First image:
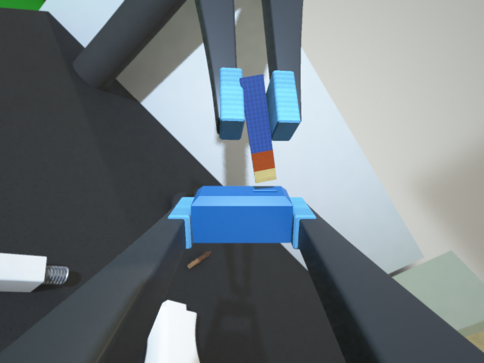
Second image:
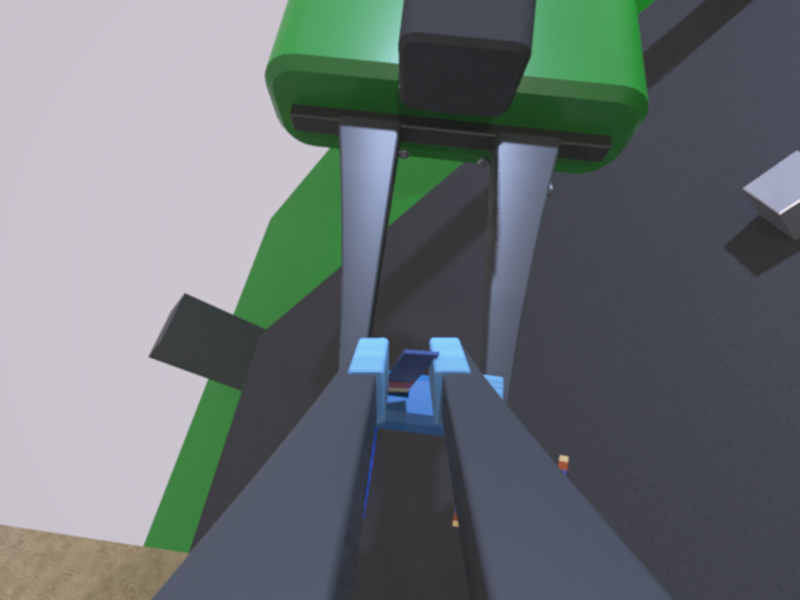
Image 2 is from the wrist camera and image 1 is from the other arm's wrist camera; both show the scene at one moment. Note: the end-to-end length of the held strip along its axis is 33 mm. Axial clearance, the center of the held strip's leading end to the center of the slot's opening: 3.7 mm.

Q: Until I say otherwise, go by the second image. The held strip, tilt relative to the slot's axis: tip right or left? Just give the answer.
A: Left

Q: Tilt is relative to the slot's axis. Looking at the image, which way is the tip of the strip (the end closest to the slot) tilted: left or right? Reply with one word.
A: left

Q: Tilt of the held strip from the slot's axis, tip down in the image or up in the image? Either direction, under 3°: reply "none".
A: none

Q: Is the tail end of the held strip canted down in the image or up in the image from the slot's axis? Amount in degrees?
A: 2° down

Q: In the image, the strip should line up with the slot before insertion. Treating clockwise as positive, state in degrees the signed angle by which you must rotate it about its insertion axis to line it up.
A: +7°

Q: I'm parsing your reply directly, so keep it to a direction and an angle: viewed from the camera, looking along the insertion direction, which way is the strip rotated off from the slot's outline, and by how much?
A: counterclockwise 7°

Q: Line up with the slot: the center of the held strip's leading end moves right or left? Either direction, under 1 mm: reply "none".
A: none

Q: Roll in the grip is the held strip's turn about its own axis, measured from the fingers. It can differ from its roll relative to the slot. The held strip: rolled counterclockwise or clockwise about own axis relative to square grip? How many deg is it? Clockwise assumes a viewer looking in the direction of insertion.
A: 0°

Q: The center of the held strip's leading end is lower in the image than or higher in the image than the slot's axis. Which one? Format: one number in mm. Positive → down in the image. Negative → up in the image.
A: -0.1
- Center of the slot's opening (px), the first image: (265, 191)
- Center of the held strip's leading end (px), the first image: (265, 180)
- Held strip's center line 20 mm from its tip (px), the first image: (257, 120)
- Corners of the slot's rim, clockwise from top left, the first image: (253, 190), (275, 190), (276, 192), (253, 192)
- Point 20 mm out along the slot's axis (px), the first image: (267, 131)
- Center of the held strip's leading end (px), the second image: (393, 389)
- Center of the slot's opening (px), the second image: (394, 392)
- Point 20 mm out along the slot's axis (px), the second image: (395, 371)
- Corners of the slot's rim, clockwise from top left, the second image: (381, 388), (408, 391), (408, 397), (380, 394)
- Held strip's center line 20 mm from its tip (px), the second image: (409, 369)
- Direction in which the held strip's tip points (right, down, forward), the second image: [-0.18, 0.41, 0.89]
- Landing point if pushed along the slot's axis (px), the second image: (393, 392)
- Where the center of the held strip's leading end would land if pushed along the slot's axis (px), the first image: (265, 191)
